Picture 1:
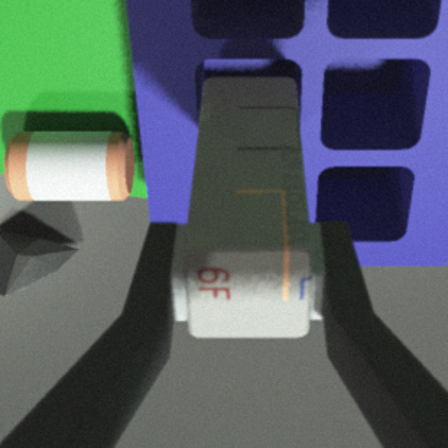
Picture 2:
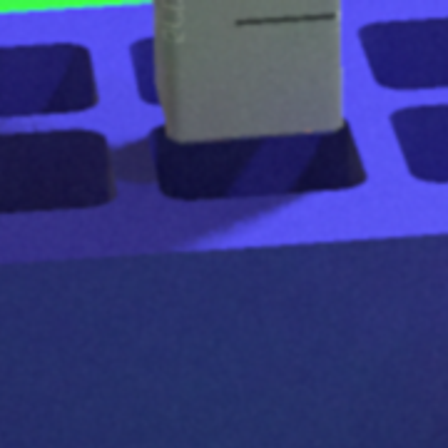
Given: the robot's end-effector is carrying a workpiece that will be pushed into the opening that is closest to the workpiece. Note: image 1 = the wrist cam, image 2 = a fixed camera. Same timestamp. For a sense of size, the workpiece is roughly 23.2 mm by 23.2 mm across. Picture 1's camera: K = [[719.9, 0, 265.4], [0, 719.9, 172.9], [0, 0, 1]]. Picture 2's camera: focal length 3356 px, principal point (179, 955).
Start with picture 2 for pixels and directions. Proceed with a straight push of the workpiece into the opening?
Yes. It's lined up and straight, so guide it straight in.
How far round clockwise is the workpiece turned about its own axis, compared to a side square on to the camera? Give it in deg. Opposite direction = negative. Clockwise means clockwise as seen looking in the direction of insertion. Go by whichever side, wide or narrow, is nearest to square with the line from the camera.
-6
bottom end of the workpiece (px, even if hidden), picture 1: (250, 116)
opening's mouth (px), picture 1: (249, 106)
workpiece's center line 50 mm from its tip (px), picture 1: (249, 241)
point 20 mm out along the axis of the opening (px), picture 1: (248, 146)
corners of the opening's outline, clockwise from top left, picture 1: (194, 59), (303, 58), (299, 150), (199, 150)
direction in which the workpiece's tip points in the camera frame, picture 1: [-0.01, -0.57, 0.82]
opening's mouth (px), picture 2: (255, 155)
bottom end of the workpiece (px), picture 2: (247, 107)
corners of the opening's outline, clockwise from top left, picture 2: (144, 123), (344, 110), (372, 188), (162, 203)
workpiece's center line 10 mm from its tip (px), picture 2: (245, 35)
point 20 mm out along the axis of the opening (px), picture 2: (252, 11)
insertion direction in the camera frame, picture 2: [0.04, 0.81, 0.58]
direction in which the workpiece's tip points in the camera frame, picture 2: [0.04, 0.81, 0.58]
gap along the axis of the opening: 6.7 mm
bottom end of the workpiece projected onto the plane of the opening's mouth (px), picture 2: (248, 155)
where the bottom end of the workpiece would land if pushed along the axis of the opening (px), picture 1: (250, 103)
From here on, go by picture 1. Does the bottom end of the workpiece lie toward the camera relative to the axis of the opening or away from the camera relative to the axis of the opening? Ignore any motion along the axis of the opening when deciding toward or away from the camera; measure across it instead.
toward
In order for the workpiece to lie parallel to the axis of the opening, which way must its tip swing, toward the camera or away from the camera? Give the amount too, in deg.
0°
